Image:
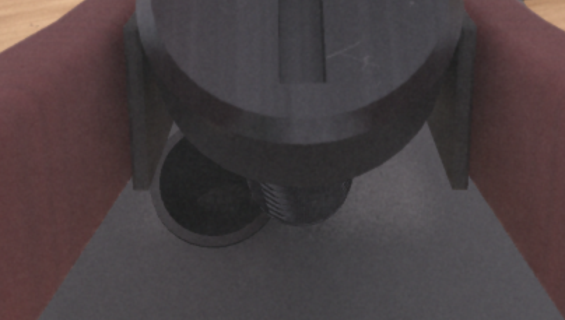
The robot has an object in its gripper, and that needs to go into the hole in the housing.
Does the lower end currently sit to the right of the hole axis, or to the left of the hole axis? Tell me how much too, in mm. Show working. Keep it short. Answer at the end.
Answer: Lower end at (300, 175), hole at (216, 178)
Gap along the axis ≈ 1.7 mm
Pushed straight in, it lands at (300, 178)
Its miss has a component of 83.0 px right
Scale that way ≈ 5.3 px/mm
Offset = 83.0 / 5.3 = 15.7 mm
Answer: Right, 15.7 mm
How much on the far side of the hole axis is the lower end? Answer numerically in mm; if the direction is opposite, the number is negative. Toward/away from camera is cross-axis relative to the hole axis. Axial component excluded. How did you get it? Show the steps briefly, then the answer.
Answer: Lower end at (300, 175), hole at (216, 178)
Gap along the axis ≈ 1.7 mm
Pushed straight in, it lands at (300, 178)
Its miss has a component of 13.5 px to the near side
Scale that way ≈ 5.13 px/mm
Offset = 13.5 / 5.13 = 2.6 mm
Answer: -2.6
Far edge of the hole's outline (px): (210, 125)
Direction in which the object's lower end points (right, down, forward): [0.01, 0.52, 0.85]
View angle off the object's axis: 18°
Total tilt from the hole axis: 0°
